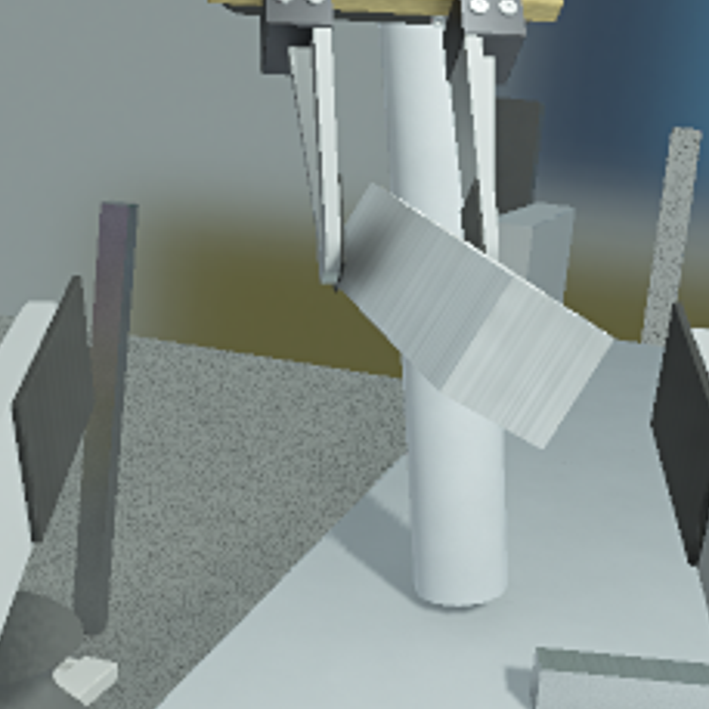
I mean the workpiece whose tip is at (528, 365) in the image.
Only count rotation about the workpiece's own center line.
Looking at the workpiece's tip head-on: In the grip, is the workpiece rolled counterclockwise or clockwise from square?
Clockwise
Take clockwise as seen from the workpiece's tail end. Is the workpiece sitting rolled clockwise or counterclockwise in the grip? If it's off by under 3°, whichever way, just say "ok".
Counterclockwise
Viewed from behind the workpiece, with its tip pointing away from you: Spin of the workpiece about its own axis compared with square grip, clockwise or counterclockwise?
Counterclockwise
